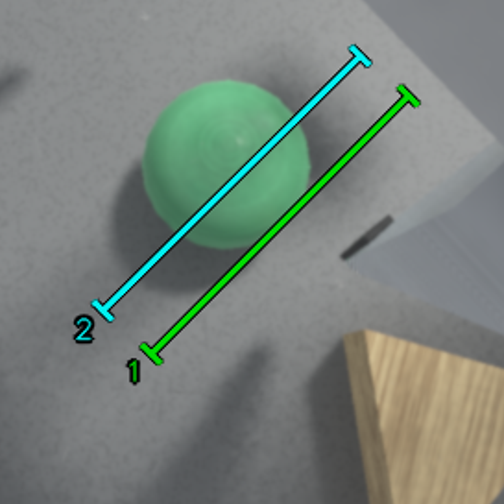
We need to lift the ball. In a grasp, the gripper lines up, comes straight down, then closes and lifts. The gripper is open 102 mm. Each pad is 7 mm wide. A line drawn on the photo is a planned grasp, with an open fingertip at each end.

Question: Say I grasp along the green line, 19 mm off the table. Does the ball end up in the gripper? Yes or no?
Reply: No
